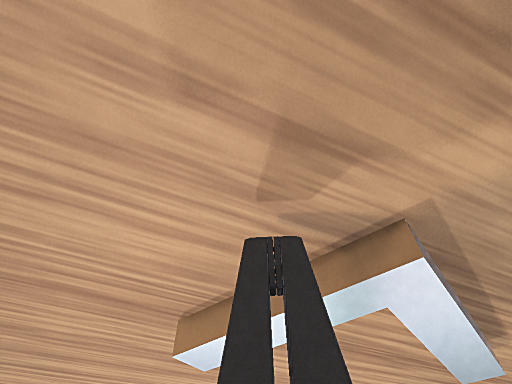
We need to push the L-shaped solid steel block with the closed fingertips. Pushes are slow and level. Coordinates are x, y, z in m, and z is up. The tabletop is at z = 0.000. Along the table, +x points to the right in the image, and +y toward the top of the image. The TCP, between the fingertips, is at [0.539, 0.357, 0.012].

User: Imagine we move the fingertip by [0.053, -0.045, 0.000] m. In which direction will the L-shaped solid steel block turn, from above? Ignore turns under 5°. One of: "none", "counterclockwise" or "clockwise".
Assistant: clockwise
